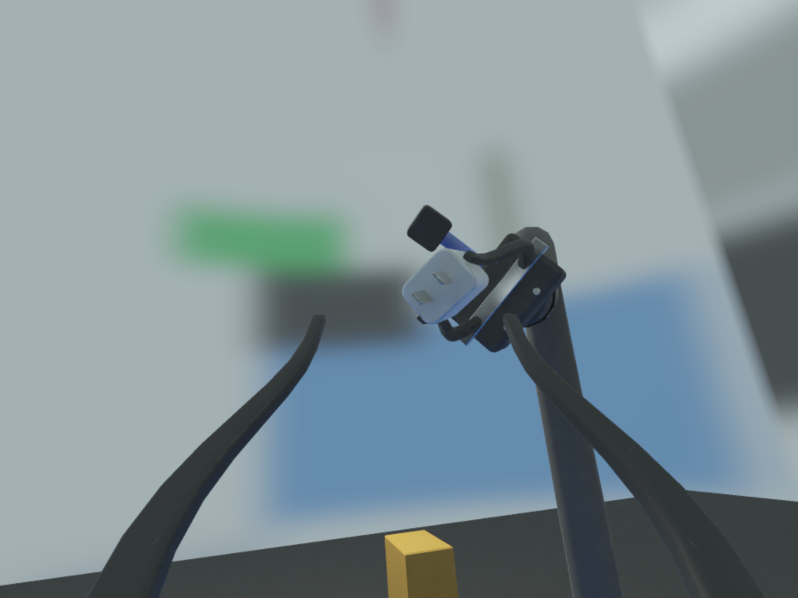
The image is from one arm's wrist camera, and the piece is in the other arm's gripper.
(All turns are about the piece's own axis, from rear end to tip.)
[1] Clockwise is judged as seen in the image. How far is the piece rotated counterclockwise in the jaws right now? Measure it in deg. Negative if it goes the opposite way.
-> -9
